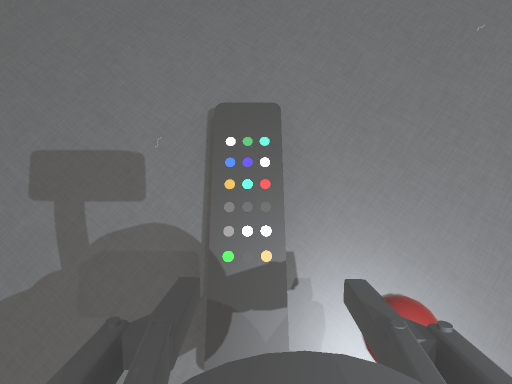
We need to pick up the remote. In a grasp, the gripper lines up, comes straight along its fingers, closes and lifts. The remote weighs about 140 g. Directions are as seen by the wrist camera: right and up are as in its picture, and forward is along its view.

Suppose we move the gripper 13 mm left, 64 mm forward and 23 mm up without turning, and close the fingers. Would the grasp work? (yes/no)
yes
